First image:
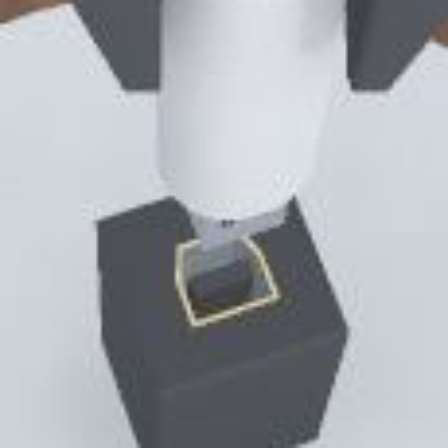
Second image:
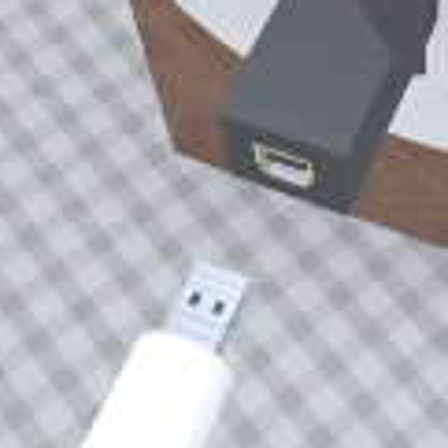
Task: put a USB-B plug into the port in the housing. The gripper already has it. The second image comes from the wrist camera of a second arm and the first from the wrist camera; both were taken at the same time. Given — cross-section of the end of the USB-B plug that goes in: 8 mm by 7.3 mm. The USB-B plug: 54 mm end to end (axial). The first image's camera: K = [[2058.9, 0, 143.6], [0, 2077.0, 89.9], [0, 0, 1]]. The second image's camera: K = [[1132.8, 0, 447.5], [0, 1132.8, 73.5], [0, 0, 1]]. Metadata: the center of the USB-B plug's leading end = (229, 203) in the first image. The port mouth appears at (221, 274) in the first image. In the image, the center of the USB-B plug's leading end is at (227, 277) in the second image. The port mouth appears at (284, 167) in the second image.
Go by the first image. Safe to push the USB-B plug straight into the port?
Yes. It's lined up and straight, so push it straight in.
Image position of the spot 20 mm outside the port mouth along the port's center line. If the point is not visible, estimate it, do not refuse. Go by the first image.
(230, 201)
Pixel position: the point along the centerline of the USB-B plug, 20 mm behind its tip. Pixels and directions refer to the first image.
(239, 116)
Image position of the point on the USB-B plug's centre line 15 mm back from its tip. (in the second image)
(179, 374)
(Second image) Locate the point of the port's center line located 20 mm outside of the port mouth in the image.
(225, 282)
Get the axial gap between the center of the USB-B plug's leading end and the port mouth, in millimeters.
19.2 mm
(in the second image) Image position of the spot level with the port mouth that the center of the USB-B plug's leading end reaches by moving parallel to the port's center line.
(283, 167)
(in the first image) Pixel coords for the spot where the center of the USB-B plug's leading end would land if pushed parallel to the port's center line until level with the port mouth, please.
(221, 273)
